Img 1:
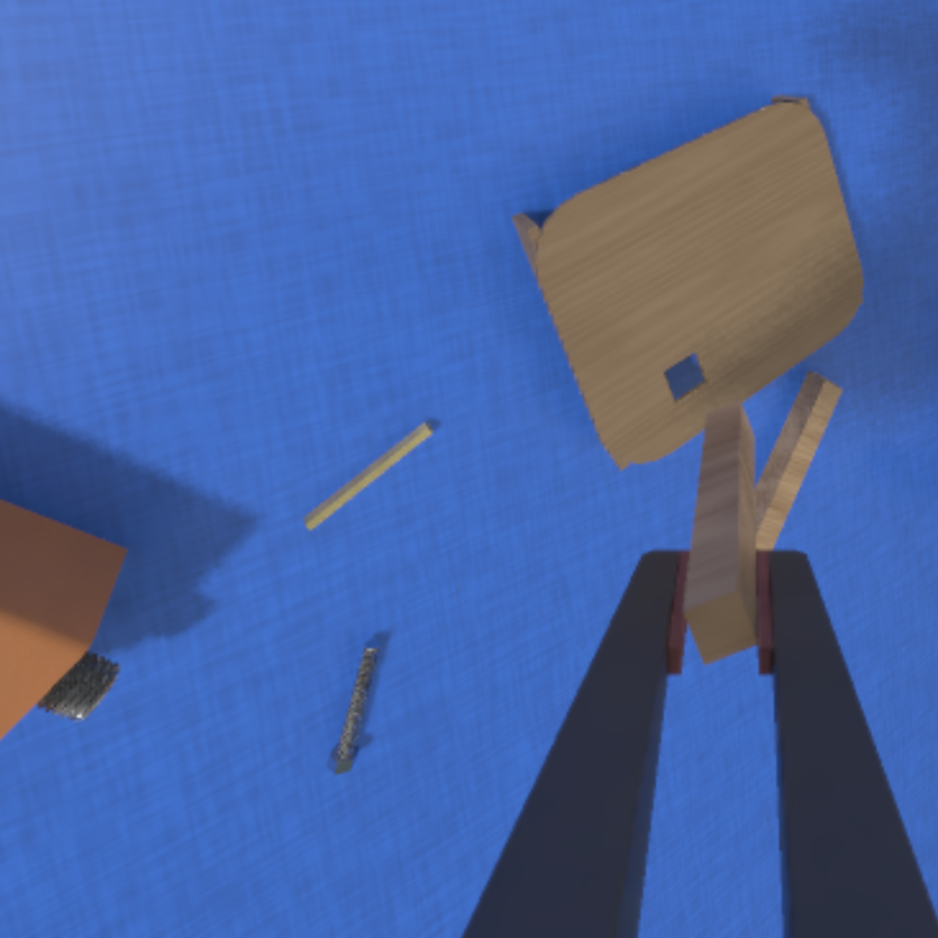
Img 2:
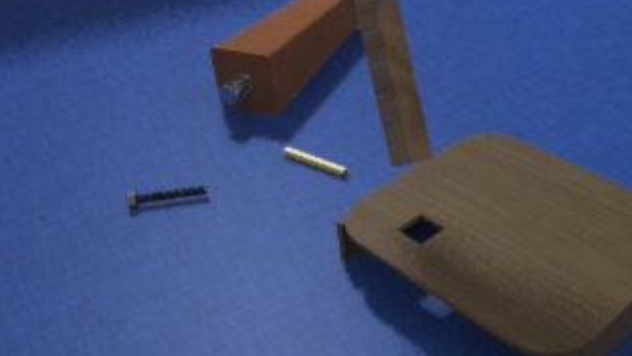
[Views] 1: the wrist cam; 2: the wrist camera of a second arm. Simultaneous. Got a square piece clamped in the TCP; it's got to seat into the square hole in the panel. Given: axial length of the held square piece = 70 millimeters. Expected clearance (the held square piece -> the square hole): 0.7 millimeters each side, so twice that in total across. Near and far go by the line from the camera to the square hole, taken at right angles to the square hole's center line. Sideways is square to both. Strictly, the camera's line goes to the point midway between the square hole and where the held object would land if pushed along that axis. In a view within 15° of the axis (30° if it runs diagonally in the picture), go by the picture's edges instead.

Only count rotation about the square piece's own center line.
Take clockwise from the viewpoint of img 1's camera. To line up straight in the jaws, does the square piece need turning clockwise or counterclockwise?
Clockwise
